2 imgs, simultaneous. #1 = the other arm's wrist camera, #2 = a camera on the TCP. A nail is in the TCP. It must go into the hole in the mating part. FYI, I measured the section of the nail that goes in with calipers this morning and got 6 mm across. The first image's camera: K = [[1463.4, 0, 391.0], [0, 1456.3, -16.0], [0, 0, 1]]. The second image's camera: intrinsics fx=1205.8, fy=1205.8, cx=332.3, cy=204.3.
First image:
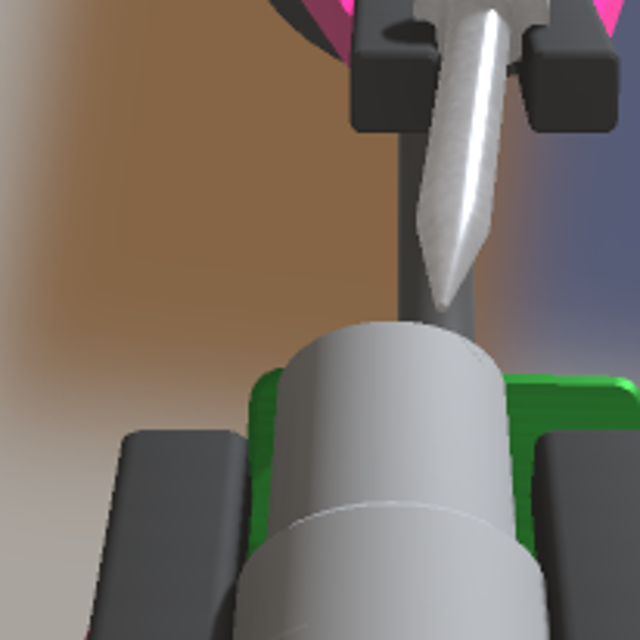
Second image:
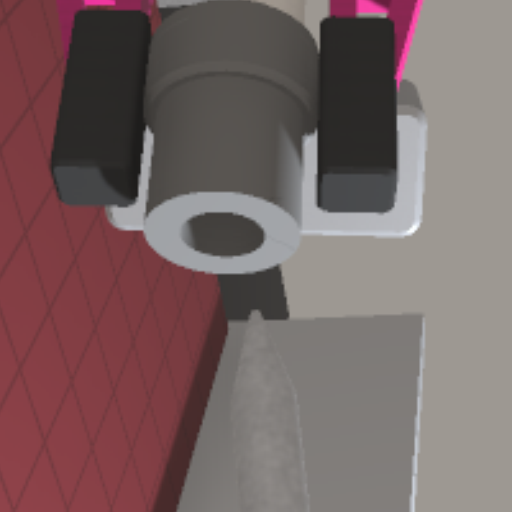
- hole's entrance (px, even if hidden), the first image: (391, 396)
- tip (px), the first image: (441, 307)
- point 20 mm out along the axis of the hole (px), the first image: (391, 192)
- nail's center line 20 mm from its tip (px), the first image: (465, 133)
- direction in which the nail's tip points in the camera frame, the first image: [-0.13, 0.58, -0.81]
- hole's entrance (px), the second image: (222, 235)
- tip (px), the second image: (255, 312)
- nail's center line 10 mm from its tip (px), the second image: (264, 409)
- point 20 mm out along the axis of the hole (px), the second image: (209, 420)
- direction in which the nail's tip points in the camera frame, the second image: [-0.12, -0.83, 0.55]
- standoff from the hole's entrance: 10 mm
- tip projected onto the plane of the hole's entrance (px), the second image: (259, 224)
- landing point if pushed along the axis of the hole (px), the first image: (445, 415)
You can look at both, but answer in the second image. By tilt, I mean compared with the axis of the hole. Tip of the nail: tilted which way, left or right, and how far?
7.4° to the left
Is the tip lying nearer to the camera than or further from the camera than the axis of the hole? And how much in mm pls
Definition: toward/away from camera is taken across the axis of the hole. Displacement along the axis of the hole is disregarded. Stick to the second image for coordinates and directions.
2 mm nearer
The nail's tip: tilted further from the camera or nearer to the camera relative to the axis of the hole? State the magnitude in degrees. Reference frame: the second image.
1.3° further
